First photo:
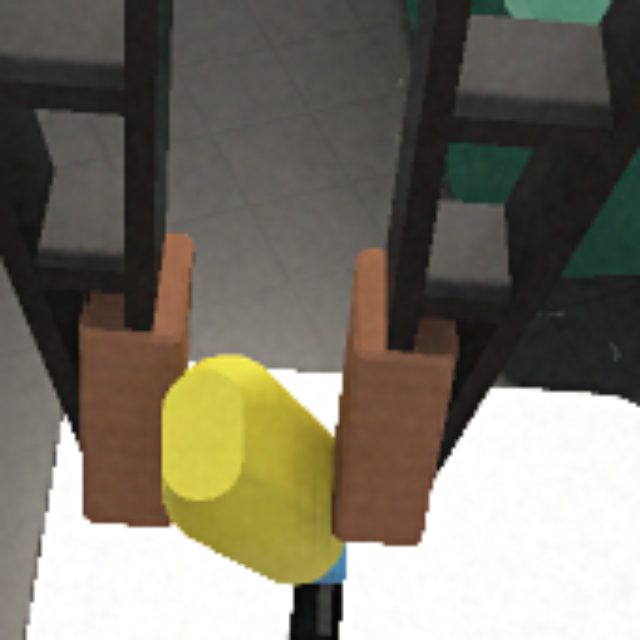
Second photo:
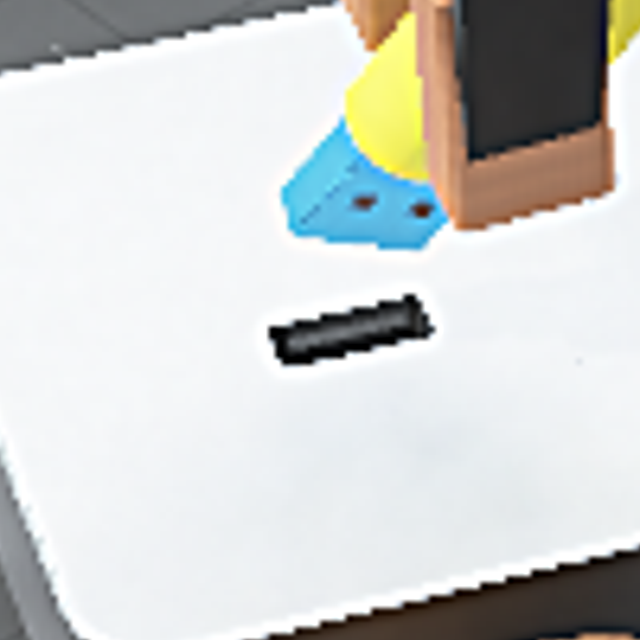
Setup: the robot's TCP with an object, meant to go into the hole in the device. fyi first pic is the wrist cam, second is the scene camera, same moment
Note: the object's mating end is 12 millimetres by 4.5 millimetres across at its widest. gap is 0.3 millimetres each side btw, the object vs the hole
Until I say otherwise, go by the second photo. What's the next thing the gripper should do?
Swing the object's back end 30 deg to the left and 9 deg further from the camera, pivoting on its tip. Then guide it straight in.
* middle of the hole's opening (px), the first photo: (317, 589)
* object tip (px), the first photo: (323, 522)
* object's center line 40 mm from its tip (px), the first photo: (211, 441)
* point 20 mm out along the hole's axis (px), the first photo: (333, 471)
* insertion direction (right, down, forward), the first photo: [-0.07, 0.68, 0.73]
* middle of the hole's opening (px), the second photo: (350, 331)
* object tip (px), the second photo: (349, 223)
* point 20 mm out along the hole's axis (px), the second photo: (345, 140)
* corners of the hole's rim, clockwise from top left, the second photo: (263, 327), (417, 293), (438, 335), (283, 371)
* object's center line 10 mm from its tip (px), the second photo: (413, 149)
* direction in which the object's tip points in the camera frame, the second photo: [-0.56, 0.53, 0.64]
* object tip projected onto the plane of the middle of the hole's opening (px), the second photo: (352, 334)
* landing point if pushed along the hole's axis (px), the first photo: (314, 589)
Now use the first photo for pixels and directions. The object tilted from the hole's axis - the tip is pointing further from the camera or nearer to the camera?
further
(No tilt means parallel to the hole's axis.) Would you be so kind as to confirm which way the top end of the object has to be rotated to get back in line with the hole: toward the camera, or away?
Away
